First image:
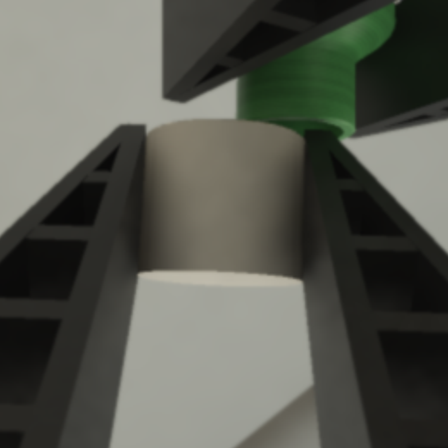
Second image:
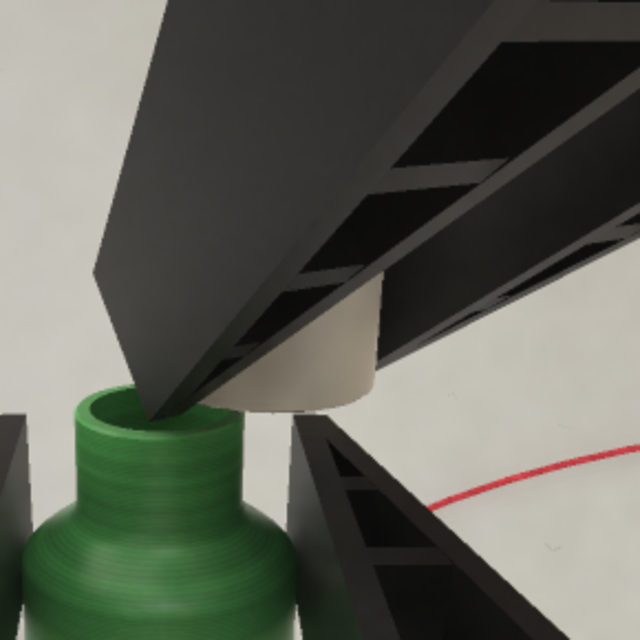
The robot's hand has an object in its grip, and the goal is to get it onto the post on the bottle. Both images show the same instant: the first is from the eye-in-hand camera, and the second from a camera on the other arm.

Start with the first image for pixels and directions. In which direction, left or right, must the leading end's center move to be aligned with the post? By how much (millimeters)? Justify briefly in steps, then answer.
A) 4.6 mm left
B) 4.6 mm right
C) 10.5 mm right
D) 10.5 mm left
Leading end at (225,138), post at (294,132)
Gap along the axis ≈ 2.5 mm
Pushed straight on, it lands at (226,122)
Its miss has a component of 68.9 px left
Scale that way ≈ 6.56 px/mm
Offset = 68.9 / 6.56 = 10.5 mm
Answer: C

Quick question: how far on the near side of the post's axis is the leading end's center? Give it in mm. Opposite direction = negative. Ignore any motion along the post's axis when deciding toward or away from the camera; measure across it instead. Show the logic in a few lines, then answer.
The first image: leading end at (225,138), post at (294,132)
The second image: leading end at (264,379), post at (159,407)
Let g be the gap along the axis, d the offset away from the first image's camera, and s the offset to the right in the first image
s ≈ -10.5 mm
In the first image it looks 1.1 mm out along the axis: 0.97 g + 0.25 d + 0.01 s = 1.1
In the second image it looks 11.5 mm across the axis (right is positive): -0.58 d - 0.81 s = 11.5
Solving: g = 2.6 mm, d = -5.2 mm
Answer: 5.2

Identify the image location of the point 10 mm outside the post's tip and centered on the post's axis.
(294,196)

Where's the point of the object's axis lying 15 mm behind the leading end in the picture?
(221,239)

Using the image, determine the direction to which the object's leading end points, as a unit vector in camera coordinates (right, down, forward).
[0.04, -0.96, 0.27]

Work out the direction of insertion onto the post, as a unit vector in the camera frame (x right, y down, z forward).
[0.03, -0.96, 0.27]

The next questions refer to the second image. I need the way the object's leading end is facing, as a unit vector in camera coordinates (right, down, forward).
[-0.01, 0.94, 0.34]

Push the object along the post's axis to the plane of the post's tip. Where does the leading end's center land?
(263,401)
